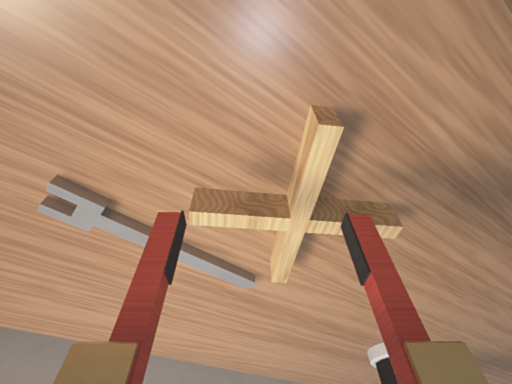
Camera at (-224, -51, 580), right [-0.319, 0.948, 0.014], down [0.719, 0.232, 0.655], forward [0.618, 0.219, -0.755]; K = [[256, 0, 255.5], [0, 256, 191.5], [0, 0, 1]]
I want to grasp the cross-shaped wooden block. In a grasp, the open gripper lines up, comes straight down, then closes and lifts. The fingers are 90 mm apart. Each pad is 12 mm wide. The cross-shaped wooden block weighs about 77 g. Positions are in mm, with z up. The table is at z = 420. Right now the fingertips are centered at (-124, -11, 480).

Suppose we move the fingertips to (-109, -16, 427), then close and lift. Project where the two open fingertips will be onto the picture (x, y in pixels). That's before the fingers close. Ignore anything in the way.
(189, 177) and (308, 179)

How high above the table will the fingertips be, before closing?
7 mm

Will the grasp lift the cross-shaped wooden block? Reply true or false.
false
